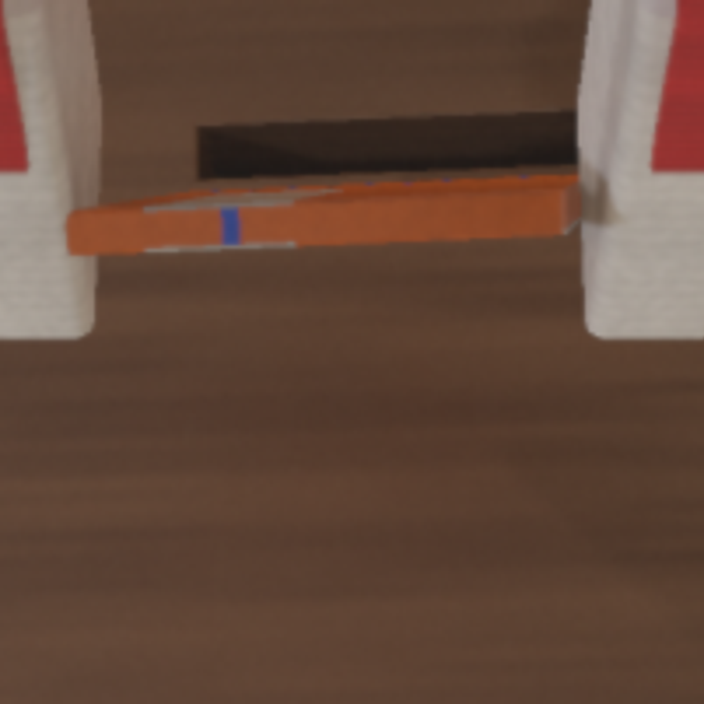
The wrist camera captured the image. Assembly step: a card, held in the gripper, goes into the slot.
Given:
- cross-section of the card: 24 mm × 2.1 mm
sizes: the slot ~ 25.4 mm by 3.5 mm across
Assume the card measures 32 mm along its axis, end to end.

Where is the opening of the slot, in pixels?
[392, 144]

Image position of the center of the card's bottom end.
[389, 200]

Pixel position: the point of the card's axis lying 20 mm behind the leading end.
[344, 213]

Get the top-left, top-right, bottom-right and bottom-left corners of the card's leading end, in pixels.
[190, 191], [591, 173], [592, 210], [192, 227]

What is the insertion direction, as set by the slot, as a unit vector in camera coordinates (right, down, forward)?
[0.07, 0.01, 1.00]

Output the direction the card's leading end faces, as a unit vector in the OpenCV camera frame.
[0.14, -0.31, 0.94]

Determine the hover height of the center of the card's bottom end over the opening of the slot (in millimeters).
12.5

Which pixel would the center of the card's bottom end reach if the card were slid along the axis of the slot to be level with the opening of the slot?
[399, 261]

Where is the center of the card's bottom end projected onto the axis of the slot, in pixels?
[382, 74]

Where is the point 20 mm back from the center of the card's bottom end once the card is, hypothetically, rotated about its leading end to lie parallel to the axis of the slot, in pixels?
[369, 80]

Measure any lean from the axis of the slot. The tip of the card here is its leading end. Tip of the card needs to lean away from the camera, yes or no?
No

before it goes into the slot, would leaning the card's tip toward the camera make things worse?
no

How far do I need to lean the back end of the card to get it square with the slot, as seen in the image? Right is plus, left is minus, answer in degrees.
6.7°

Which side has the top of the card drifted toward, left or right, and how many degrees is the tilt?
Left, 6.7°

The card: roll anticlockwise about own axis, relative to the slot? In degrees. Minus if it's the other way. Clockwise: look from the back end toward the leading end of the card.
-0.3

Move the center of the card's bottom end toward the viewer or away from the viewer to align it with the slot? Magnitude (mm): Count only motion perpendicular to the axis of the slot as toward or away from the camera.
7.6 mm away

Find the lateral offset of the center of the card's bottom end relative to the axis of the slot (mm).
7.6
